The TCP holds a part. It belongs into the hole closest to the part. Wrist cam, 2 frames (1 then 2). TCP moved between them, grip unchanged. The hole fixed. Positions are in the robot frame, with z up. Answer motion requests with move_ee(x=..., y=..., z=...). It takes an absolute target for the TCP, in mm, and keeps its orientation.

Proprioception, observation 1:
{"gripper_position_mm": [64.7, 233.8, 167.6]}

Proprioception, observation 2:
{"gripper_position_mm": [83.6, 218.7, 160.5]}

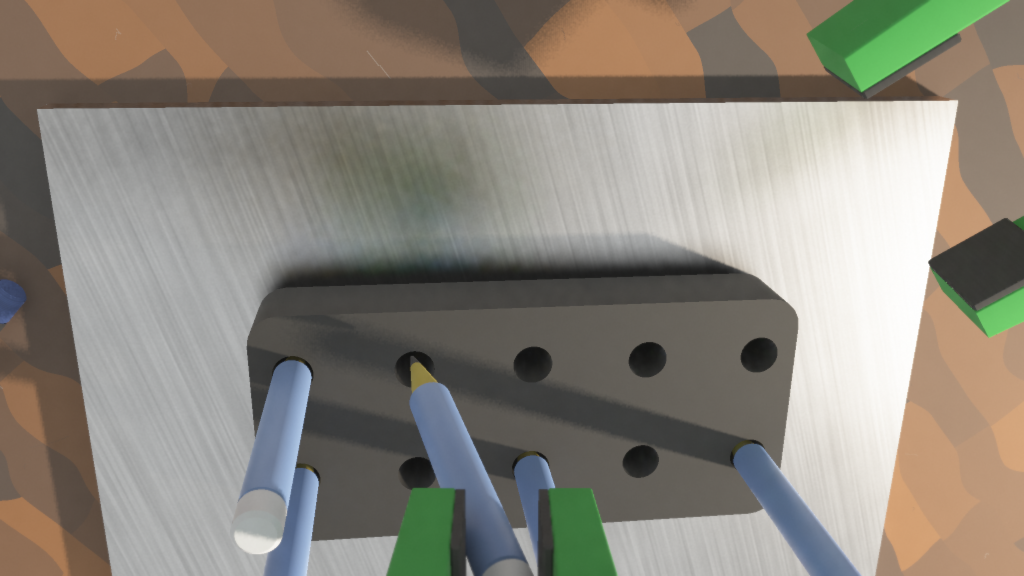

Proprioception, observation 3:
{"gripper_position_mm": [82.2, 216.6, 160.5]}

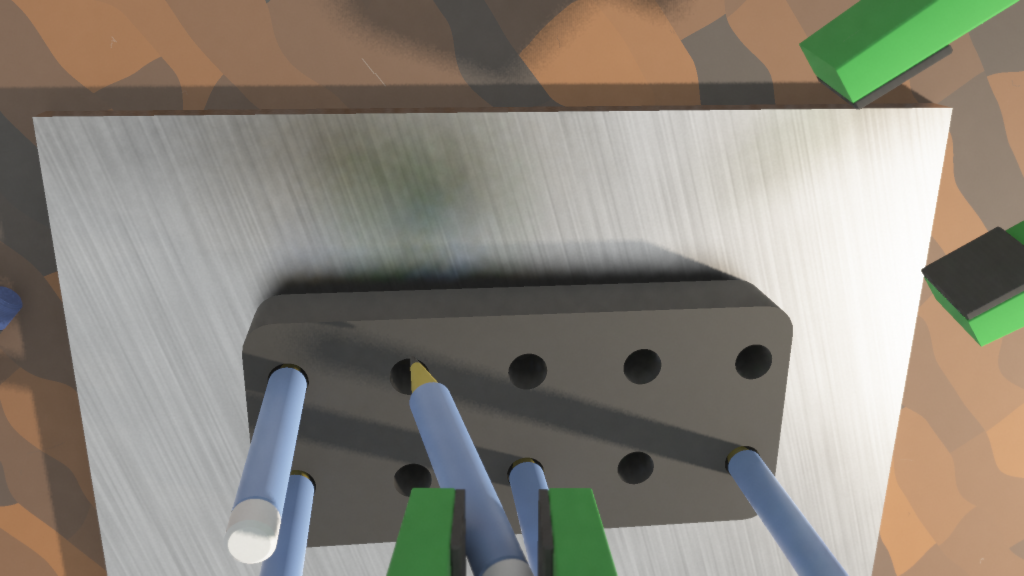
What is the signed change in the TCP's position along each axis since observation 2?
[-1.4, -2.1, 0.0]
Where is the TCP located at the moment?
[82.2, 216.6, 160.5]
